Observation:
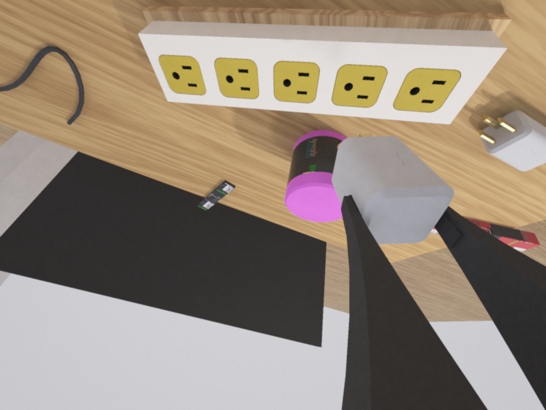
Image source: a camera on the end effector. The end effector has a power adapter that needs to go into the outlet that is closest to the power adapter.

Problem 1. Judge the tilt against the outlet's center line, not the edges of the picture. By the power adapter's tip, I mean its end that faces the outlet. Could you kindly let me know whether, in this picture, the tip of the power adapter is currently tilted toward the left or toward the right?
The tip is tilted toward the left.
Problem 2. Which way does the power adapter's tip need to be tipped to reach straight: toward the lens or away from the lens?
Toward the lens, by 12°.
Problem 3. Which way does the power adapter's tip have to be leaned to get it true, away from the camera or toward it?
Toward
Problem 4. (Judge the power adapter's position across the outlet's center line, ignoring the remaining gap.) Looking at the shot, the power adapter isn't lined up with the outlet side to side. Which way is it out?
Left
